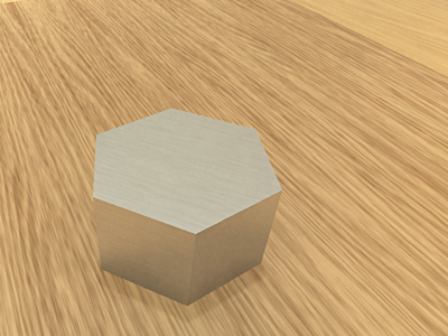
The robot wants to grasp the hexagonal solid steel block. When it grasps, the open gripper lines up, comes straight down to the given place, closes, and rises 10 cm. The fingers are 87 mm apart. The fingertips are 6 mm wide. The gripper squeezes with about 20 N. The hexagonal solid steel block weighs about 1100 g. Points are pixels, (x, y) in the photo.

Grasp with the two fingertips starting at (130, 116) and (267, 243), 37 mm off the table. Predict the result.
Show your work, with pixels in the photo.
Way in: clear.
The fingers overlap it by 3 mm from their tips.
Width at the pads: 65 mm
Once gripped, the pads press on it head-on.
Weight: about 1100 g
Center of mass: (178, 198), 1 mm horizontally from the middle of where it's gripped
The pads can hold that.
Answer: It's held firmly, and lifts cleanly.
